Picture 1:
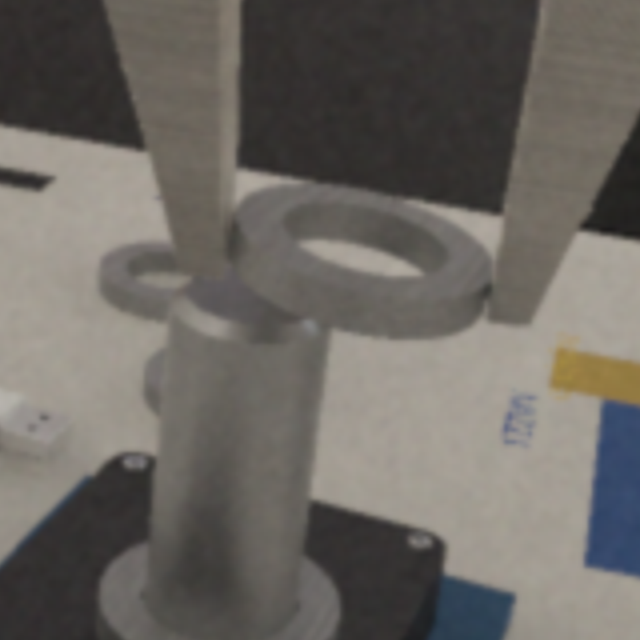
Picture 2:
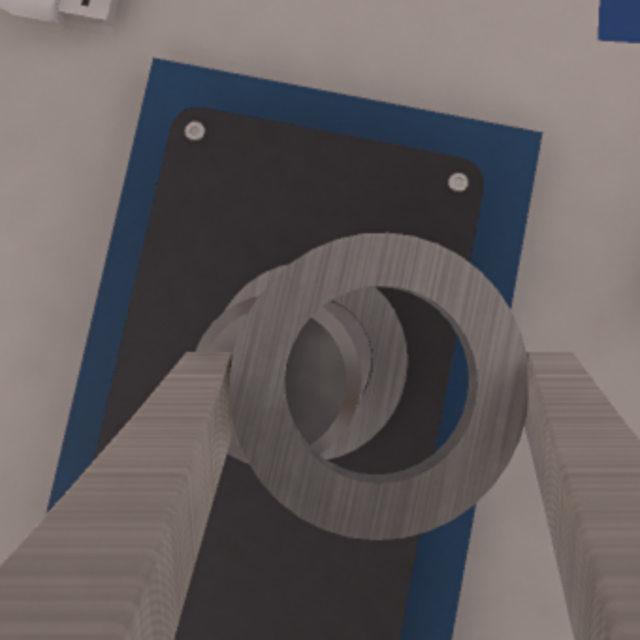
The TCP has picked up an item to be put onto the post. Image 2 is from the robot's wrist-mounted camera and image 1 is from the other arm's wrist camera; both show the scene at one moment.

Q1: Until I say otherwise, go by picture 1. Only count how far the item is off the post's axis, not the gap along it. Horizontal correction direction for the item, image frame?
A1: left

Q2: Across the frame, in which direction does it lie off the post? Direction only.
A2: right

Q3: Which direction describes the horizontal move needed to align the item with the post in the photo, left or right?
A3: Left

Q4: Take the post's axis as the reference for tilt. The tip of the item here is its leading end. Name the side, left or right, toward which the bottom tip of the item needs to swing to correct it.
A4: right

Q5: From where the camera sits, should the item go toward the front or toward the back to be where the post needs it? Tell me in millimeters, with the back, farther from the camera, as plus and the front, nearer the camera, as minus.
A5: +0.8 mm

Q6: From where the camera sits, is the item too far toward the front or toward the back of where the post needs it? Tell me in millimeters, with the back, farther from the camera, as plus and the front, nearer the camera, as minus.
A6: -0.8 mm

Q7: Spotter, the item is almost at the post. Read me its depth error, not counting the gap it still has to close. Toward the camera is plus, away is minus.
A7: +0.8 mm
